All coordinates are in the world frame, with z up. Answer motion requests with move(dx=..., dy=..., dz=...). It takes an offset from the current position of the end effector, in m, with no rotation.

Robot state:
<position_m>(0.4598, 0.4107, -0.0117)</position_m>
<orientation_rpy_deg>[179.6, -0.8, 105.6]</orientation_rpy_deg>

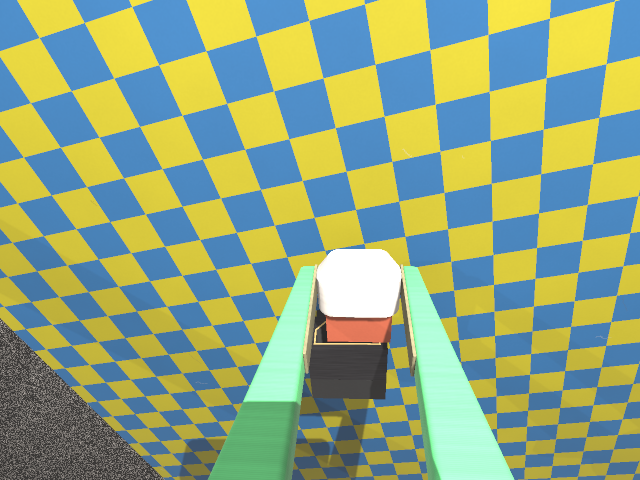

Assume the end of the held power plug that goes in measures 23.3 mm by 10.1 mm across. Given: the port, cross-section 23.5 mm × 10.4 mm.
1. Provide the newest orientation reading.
[179.6, -0.8, 105.6]
